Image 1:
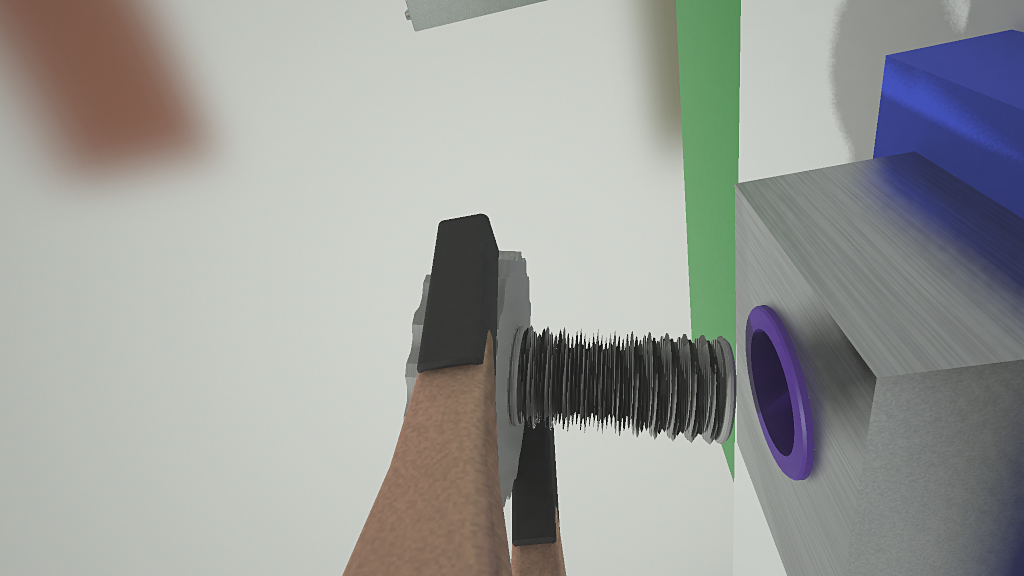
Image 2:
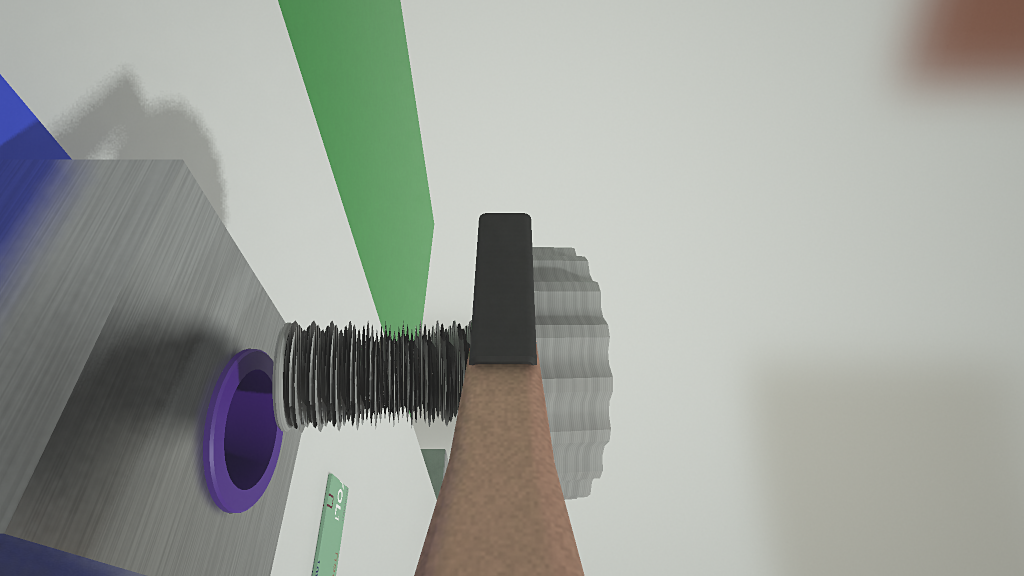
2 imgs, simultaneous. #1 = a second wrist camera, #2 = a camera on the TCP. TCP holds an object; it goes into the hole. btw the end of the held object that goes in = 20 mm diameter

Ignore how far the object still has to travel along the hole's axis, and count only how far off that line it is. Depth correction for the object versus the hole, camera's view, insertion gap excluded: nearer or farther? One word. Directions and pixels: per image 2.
farther
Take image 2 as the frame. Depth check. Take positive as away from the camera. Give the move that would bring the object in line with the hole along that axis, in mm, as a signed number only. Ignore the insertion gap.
+2.4
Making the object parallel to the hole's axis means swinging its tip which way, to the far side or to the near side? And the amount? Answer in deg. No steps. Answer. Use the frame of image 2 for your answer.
12 degrees to the far side
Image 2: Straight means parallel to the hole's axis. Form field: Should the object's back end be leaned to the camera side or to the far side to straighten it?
The back end should be leaned 12° to the camera side.
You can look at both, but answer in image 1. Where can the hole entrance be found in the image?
(770, 391)
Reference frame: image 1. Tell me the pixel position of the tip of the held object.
(724, 390)
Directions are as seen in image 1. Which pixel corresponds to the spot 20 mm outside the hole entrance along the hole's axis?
(648, 406)
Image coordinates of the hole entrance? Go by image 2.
(253, 428)
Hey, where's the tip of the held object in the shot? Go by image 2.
(283, 376)
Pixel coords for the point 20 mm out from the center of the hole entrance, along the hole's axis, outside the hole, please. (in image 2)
(365, 428)
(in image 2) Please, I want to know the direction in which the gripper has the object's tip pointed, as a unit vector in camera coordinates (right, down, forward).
[-0.98, -0.01, -0.20]
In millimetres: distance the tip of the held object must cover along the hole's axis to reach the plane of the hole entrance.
5.5 mm
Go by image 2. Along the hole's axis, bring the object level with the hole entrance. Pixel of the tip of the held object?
(252, 376)
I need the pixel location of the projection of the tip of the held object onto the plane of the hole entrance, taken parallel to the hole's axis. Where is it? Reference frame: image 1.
(755, 386)
